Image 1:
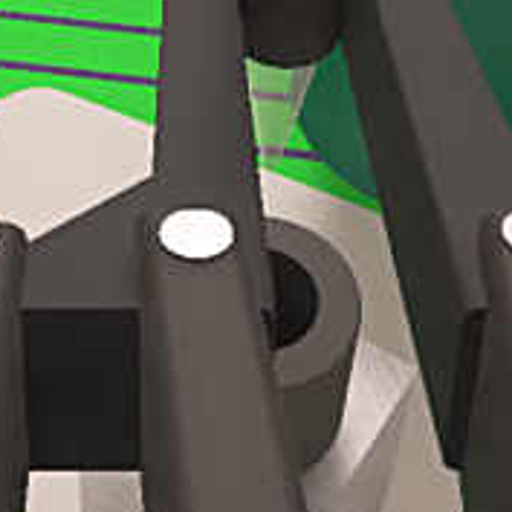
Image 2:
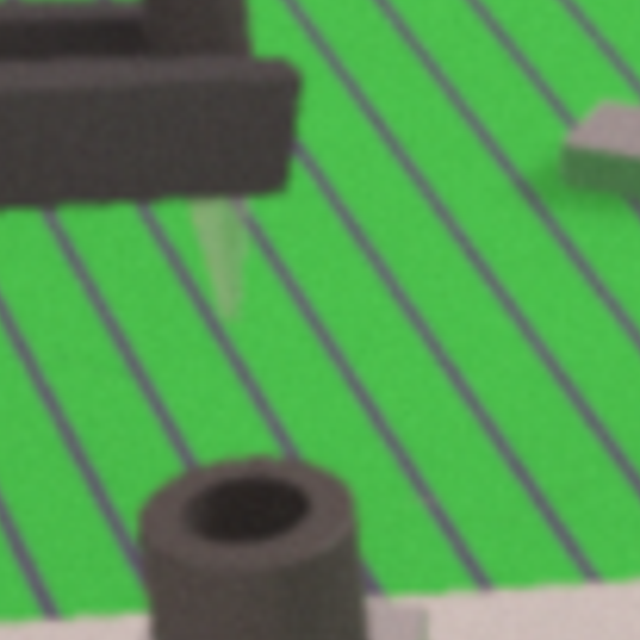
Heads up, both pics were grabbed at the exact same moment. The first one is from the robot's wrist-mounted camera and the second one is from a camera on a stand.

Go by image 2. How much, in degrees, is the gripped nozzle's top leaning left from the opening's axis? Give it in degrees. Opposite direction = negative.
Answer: 0.0
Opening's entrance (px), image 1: (258, 297)
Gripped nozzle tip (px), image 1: (270, 163)
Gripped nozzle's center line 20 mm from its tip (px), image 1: (281, 40)
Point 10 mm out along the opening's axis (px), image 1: (262, 250)
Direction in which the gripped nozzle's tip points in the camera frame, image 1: [0.00, 0.74, 0.68]
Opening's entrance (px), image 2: (245, 510)
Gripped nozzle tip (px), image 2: (231, 317)
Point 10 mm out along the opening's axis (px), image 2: (237, 436)
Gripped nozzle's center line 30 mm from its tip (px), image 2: (203, 78)
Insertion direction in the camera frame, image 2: [0.05, 0.82, 0.57]
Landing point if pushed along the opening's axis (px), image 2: (253, 508)
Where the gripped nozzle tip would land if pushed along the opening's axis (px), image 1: (258, 291)
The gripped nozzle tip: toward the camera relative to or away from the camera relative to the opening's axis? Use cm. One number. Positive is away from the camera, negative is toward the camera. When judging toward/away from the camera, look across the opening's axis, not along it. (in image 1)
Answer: 0.1
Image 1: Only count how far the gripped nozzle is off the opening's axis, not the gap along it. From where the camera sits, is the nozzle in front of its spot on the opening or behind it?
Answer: behind
